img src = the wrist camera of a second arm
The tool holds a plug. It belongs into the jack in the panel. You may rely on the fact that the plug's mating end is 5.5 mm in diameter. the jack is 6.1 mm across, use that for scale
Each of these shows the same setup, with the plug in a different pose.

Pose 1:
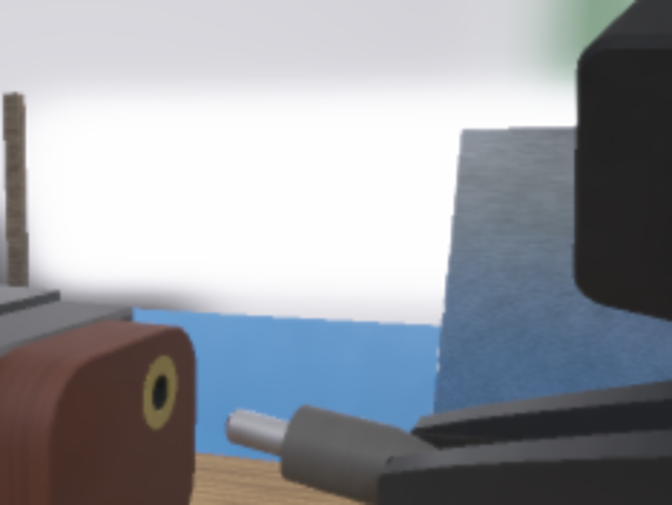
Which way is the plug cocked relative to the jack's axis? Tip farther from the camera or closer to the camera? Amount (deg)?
farther, 5°
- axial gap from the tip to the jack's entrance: 12 mm

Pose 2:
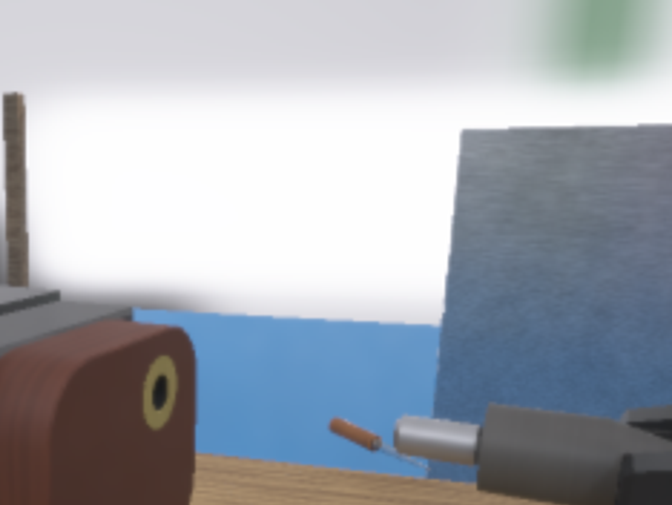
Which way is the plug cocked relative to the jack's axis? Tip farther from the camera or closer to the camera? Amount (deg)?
0°
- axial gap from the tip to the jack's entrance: 37 mm

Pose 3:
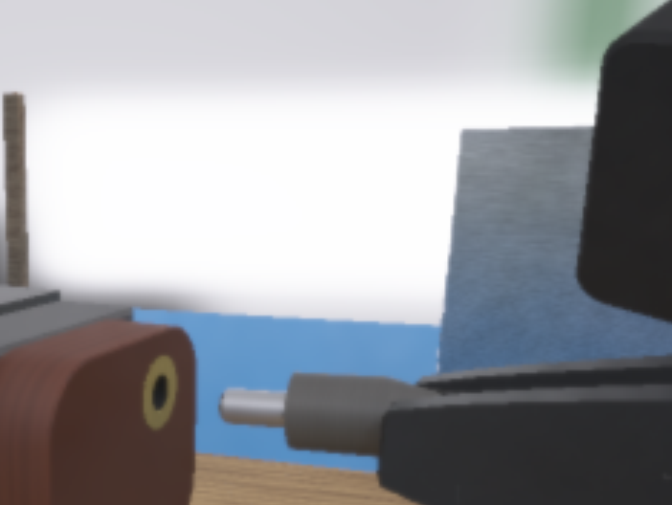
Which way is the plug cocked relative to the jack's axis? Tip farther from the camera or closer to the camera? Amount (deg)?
closer, 4°
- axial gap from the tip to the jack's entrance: 10 mm

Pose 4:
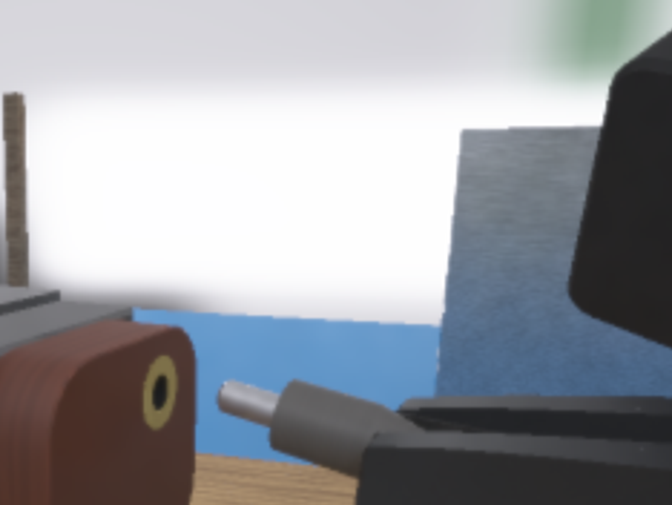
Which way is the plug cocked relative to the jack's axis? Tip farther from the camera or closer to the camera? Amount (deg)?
farther, 2°
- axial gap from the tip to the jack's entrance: 8 mm

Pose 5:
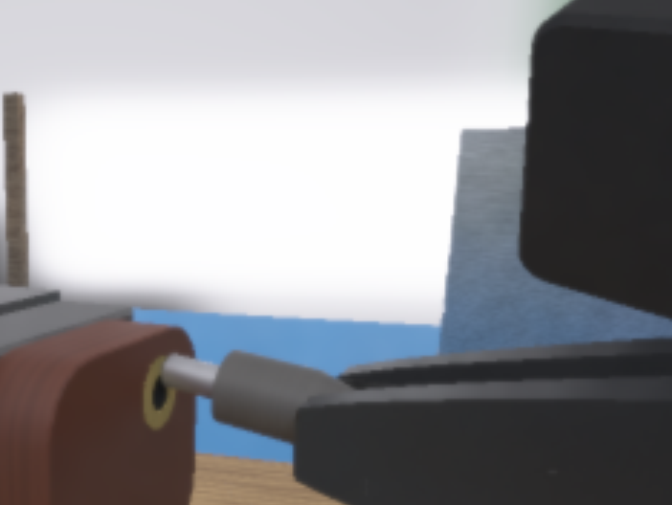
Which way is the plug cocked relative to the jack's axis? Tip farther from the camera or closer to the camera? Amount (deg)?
farther, 2°
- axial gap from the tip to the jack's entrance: 0 mm

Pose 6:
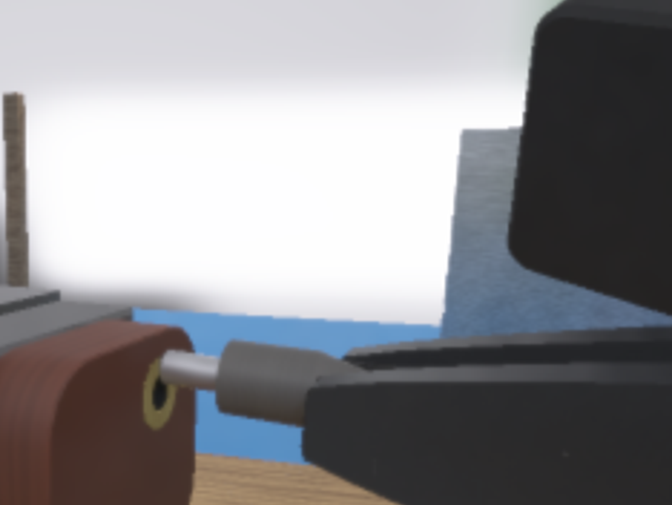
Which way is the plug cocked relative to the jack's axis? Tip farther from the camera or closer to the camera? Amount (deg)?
closer, 3°
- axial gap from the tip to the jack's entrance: 0 mm

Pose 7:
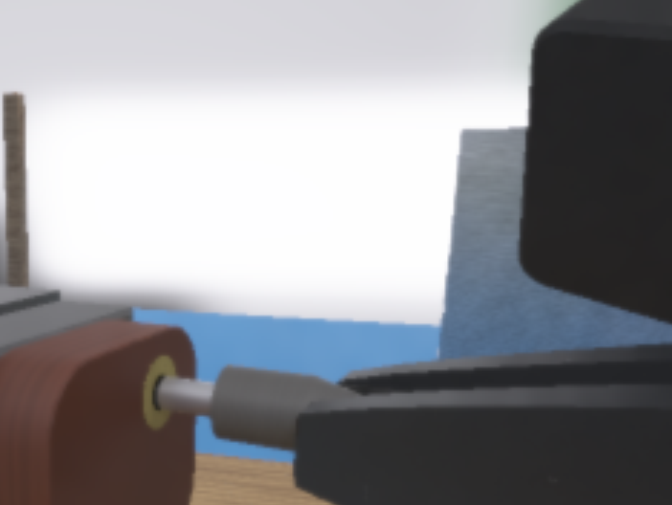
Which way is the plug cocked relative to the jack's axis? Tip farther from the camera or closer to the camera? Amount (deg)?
0°
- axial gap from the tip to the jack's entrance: 0 mm
